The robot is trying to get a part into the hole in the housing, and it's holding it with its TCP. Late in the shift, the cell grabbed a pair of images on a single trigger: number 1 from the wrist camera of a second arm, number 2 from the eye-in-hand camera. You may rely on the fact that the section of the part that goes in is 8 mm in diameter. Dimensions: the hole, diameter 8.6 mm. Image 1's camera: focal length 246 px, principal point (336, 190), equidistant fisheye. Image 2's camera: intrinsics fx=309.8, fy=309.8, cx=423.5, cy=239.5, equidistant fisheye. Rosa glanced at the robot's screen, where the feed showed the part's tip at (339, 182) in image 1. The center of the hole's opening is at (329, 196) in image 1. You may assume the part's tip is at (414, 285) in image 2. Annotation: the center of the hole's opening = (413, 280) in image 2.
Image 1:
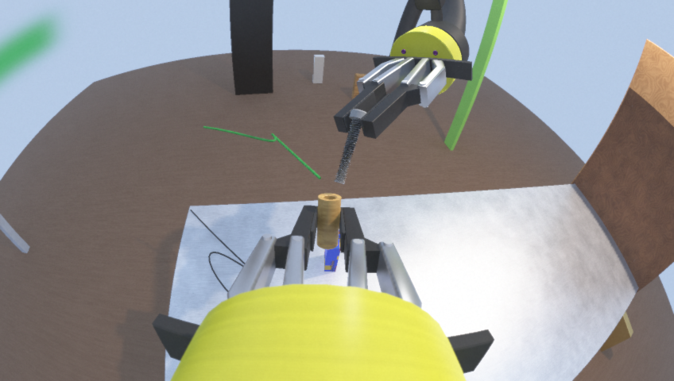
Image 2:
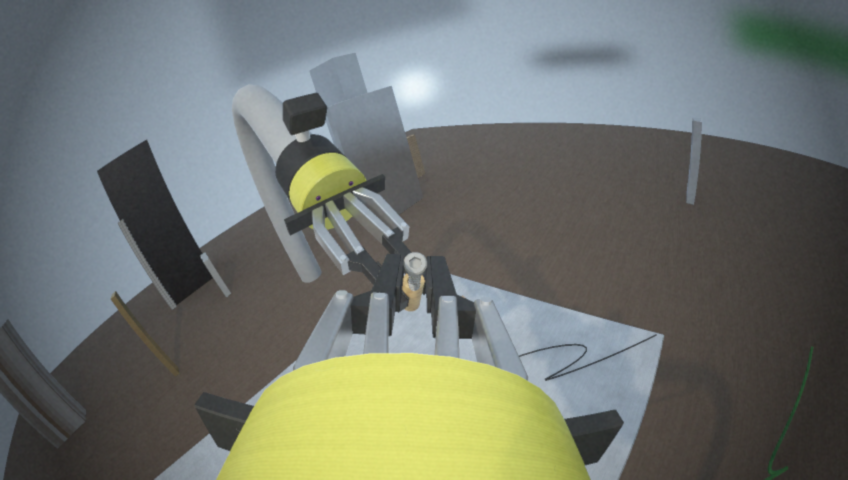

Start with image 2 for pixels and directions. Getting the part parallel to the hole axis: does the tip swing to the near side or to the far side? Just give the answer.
near side
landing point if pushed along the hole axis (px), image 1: (338, 194)
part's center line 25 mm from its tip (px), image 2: (414, 275)
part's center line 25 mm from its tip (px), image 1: (349, 147)
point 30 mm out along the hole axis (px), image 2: (417, 256)
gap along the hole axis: 8.3 mm
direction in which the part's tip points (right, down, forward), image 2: [-0.04, 0.37, 0.93]
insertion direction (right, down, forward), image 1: [-0.06, 0.95, 0.30]
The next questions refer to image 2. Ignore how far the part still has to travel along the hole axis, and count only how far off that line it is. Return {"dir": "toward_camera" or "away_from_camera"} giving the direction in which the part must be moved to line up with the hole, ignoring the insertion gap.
{"dir": "away_from_camera"}
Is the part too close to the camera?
Yes.
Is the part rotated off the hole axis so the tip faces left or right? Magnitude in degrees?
right, 1°
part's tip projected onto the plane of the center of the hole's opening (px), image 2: (413, 291)
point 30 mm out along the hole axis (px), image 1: (332, 151)
